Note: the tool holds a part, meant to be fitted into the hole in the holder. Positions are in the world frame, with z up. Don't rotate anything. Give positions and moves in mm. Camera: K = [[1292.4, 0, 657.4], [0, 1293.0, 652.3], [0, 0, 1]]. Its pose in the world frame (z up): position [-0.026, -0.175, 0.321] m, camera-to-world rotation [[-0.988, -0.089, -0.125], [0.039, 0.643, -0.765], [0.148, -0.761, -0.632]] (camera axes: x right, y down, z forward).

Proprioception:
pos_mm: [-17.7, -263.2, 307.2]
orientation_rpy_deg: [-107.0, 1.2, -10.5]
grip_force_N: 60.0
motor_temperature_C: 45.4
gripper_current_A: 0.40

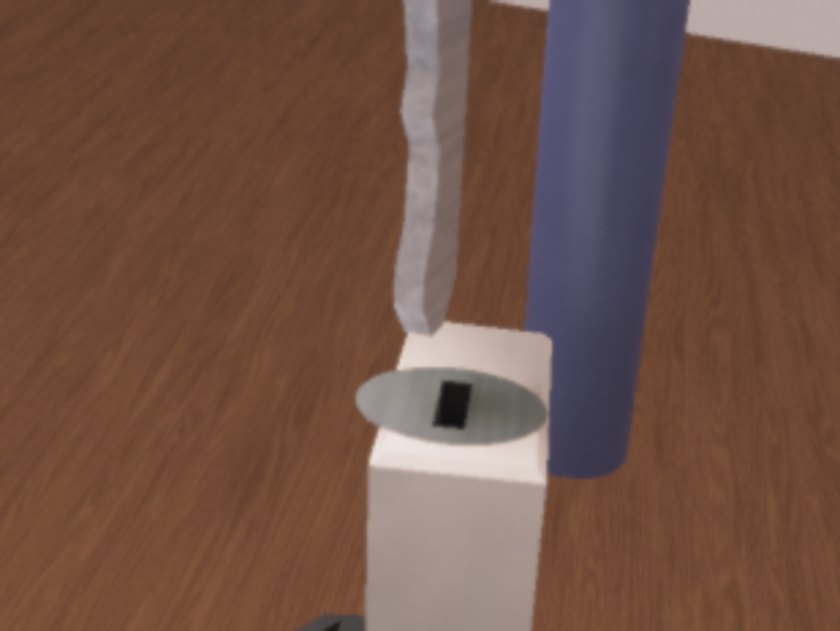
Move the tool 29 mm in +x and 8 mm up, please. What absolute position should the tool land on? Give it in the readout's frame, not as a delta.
[11.3, -263.2, 315.2]
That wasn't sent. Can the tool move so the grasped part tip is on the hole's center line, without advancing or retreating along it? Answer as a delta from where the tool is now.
[-2.4, 0.0, 0.0]
